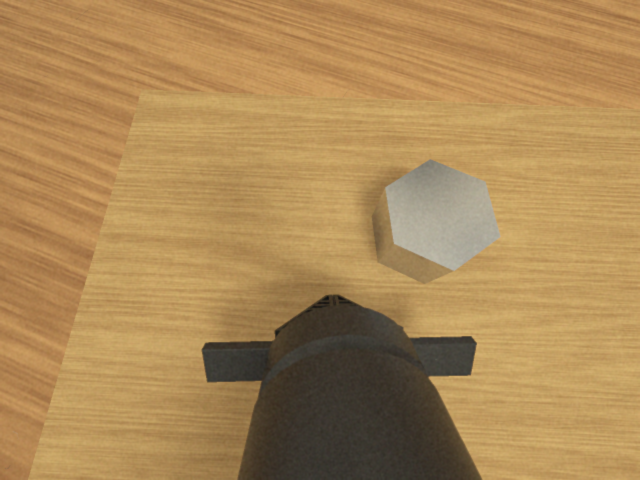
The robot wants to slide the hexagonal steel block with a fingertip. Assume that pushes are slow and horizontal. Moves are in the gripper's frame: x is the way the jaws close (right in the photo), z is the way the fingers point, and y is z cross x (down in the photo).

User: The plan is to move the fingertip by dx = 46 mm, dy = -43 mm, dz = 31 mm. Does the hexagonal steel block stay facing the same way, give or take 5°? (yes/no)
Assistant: no
